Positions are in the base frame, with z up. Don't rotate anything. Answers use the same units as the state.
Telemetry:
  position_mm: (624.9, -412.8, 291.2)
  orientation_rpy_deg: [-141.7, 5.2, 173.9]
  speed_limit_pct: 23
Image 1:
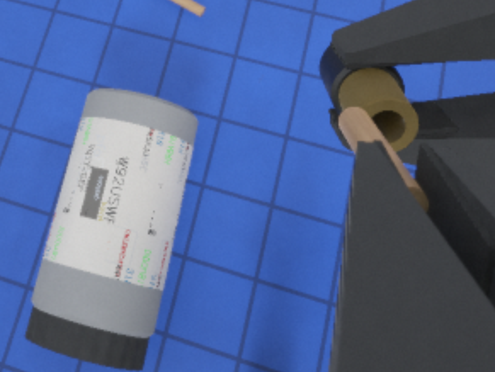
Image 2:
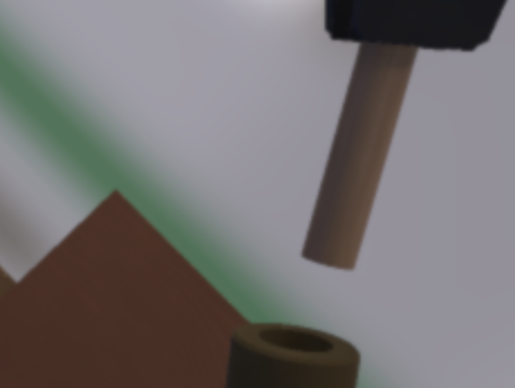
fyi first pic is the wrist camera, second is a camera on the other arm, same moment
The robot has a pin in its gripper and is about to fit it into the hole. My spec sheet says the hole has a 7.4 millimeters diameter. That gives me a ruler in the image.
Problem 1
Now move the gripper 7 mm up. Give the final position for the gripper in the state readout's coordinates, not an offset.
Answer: (624.9, -412.8, 298.2)
